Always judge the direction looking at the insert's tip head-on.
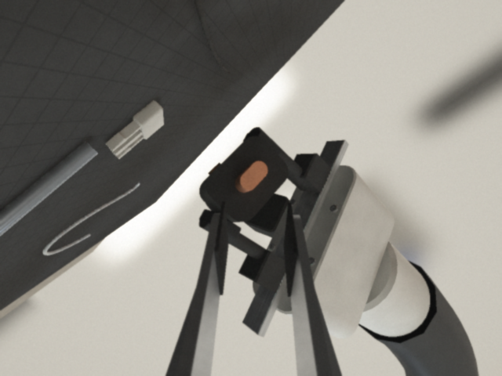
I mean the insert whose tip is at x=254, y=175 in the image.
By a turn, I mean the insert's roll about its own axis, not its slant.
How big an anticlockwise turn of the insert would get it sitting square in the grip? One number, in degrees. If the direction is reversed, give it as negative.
15
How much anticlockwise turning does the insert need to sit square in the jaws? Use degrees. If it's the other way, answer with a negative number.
15
